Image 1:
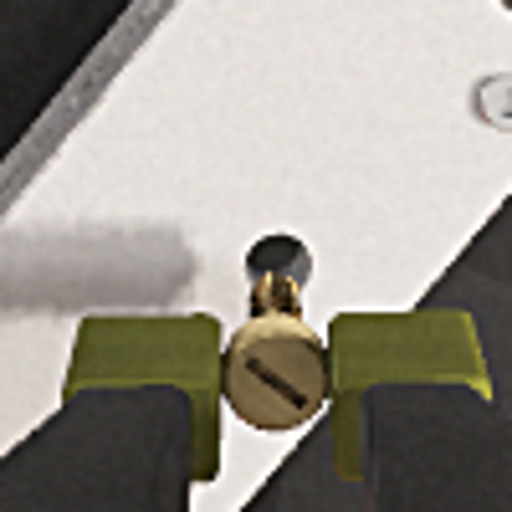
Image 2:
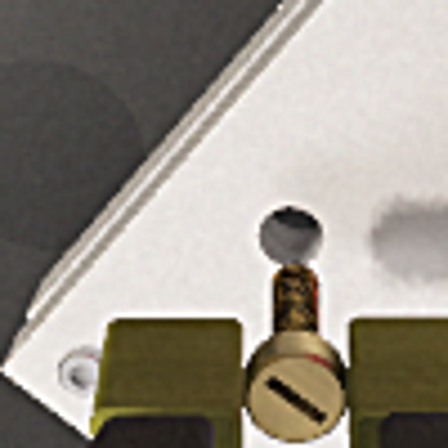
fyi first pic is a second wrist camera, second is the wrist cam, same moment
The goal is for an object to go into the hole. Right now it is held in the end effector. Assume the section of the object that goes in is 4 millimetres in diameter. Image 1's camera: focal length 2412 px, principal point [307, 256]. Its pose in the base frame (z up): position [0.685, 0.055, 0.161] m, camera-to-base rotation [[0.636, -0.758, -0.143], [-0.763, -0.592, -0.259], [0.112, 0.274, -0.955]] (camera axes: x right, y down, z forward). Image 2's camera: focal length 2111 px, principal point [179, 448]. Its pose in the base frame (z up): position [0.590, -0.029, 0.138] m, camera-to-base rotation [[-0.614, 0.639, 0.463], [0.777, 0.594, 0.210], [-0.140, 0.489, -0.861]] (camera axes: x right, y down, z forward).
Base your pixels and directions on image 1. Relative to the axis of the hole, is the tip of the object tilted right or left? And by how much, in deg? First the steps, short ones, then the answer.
Tip at [274, 297]
20 mm back along its center line: [275, 382]
If it were straight, that would be at [303, 381]
The difference has a component of 26.6 px left
At about 14.43 px/mm, that's 26.6 / 14.43 = 1.8 mm
Its back end leans asin(1.8 / 20) = 5° that way, so its tip points right
Answer: Right, 5°
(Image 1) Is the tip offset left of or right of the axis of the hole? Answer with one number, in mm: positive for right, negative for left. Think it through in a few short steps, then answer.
Tip at [274, 297], hole at [278, 266]
Gap along the axis ≈ 8.9 mm
Pushed straight in, it lands at [263, 265]
Its miss has a component of 13.2 px left
Scale that way ≈ 12.37 px/mm
Offset = 13.2 / 12.37 = 1.1 mm
Answer: -1.1
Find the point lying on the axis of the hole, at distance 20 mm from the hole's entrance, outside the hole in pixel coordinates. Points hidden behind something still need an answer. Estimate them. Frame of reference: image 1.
[306, 343]
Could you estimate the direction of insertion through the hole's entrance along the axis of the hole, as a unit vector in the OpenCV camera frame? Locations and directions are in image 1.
[-0.11, -0.27, 0.96]
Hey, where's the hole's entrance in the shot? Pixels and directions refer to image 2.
[291, 237]
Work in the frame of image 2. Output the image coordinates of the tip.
[295, 284]
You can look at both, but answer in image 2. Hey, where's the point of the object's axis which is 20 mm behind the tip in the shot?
[295, 400]
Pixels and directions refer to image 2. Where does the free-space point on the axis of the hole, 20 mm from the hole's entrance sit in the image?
[266, 343]
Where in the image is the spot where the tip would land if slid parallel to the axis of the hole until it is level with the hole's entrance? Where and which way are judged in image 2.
[304, 239]
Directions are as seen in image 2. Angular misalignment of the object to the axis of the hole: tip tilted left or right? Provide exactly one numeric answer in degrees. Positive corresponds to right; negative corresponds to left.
-5
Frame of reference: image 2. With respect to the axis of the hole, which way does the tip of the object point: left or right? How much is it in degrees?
Left, 5°
